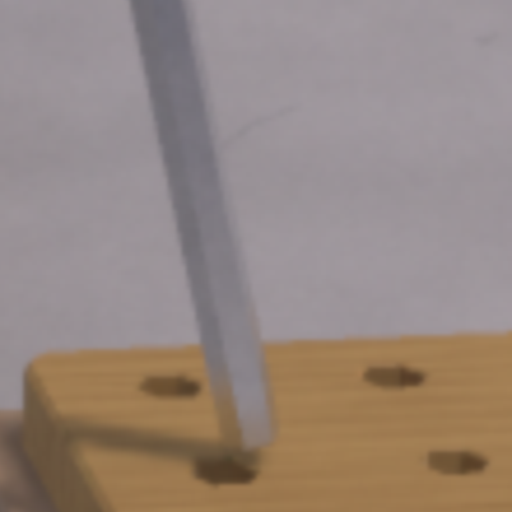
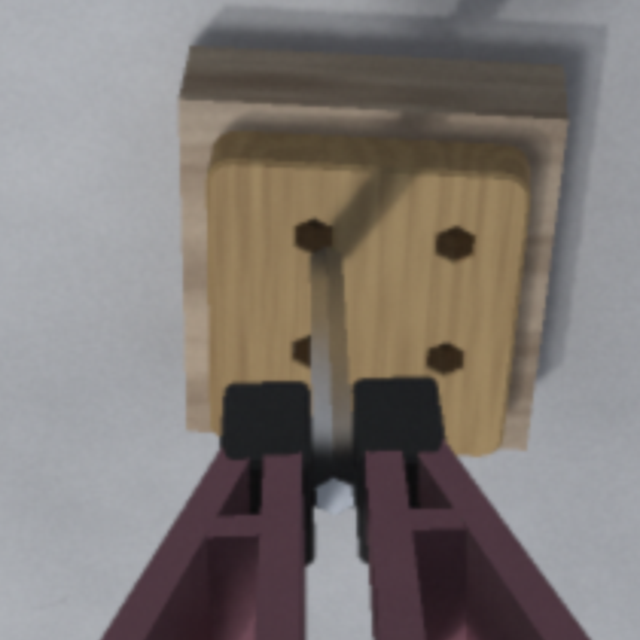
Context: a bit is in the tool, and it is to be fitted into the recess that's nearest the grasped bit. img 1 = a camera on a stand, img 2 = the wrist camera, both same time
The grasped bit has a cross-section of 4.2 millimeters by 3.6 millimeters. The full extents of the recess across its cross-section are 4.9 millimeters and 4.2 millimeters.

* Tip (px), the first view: [252, 441]
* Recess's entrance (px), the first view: [223, 471]
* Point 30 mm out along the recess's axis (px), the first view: [247, 58]
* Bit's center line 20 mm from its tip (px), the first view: [196, 173]
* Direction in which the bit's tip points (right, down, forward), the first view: [0.23, 0.91, 0.34]
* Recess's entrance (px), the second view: [314, 237]
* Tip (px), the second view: [326, 262]
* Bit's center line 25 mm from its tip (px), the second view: [329, 360]
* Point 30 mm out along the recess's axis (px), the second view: [296, 413]
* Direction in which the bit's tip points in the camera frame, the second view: [-0.01, -0.44, 0.90]
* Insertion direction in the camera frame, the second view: [0.06, -0.63, 0.77]
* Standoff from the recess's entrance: 1.5 mm
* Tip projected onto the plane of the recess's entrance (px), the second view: [327, 255]
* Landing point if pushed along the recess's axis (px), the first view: [251, 461]

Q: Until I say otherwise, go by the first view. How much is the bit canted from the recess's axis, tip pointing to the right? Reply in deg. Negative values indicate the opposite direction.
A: +14

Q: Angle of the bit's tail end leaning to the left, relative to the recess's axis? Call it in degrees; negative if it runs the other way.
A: +14

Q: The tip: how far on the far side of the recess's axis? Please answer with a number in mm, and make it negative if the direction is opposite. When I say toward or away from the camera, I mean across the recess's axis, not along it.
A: +2.1
